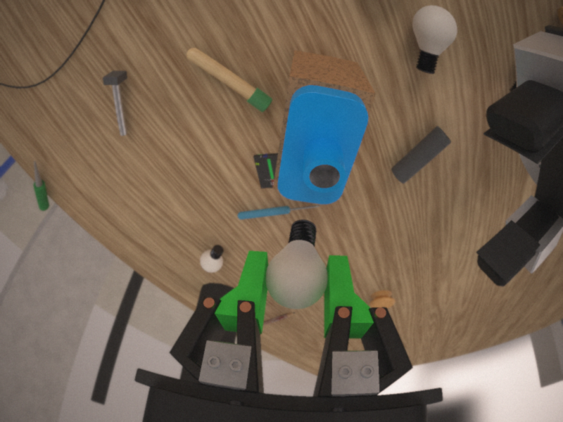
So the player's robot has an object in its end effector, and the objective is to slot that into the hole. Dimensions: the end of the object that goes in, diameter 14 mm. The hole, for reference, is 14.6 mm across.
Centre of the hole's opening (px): [324, 176]
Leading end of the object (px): [304, 227]
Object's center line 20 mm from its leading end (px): [299, 258]
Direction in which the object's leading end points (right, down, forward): [0.16, -0.72, 0.67]
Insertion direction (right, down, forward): [0.08, -0.72, 0.68]
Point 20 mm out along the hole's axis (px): [326, 206]
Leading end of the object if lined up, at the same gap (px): [325, 186]
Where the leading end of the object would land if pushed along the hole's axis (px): [304, 218]

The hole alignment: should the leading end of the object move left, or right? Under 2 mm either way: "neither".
Right

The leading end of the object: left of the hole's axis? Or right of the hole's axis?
Left

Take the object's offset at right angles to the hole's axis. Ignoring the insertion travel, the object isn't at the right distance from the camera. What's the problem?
It's too far from the camera.

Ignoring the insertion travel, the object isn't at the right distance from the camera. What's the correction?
Bring it closer to the camera.
